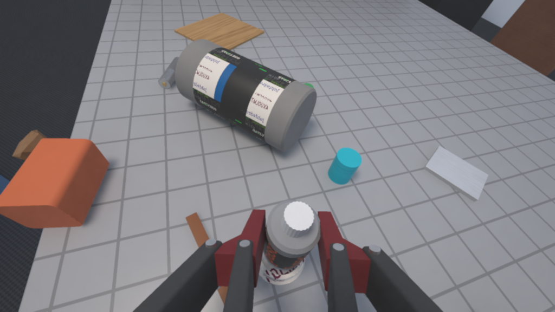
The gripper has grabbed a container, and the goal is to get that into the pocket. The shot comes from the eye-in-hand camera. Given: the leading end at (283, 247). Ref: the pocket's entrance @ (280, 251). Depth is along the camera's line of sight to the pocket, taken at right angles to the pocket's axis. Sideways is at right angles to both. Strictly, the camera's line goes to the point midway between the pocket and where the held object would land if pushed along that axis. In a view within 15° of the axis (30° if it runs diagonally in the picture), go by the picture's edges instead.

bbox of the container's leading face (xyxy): [265, 230, 301, 267]
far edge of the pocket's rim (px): (289, 232)
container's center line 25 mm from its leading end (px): (288, 237)
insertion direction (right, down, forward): [-0.11, 0.62, 0.78]
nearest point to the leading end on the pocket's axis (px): (282, 247)
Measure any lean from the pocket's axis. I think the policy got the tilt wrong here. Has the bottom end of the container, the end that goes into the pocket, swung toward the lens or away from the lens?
away
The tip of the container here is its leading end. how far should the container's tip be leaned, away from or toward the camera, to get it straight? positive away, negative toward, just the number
-3°
